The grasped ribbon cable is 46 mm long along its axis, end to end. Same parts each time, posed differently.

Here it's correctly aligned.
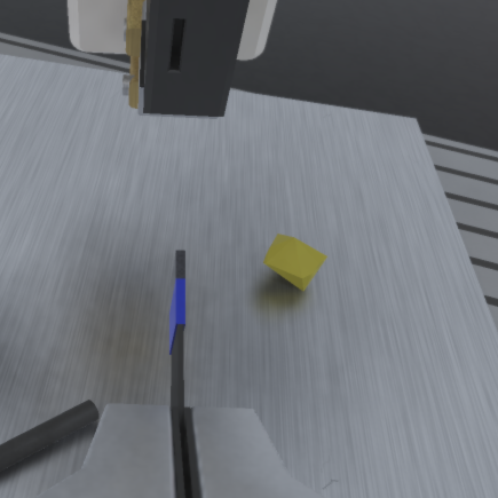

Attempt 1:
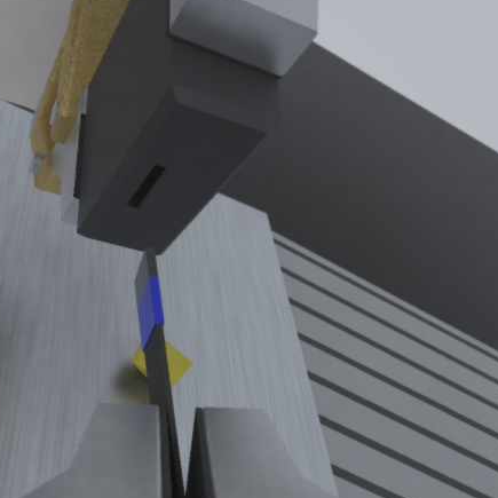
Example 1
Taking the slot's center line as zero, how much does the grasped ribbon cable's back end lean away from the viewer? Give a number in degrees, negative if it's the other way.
3
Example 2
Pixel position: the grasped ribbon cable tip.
(143, 265)
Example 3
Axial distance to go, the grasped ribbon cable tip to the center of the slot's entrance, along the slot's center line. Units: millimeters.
11.9 mm

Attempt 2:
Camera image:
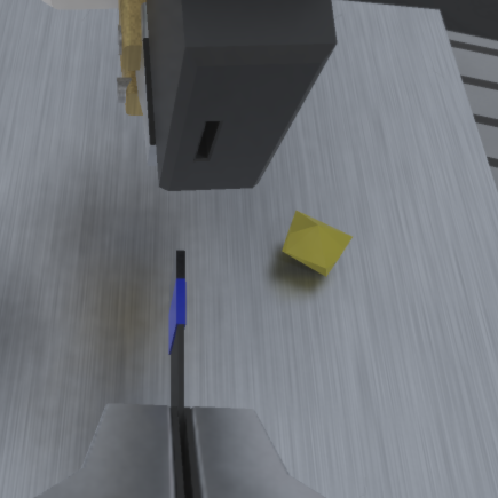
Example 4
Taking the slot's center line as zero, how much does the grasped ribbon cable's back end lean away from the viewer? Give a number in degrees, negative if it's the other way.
-15
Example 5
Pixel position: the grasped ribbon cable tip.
(176, 269)
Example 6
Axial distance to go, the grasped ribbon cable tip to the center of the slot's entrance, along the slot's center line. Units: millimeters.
13.1 mm
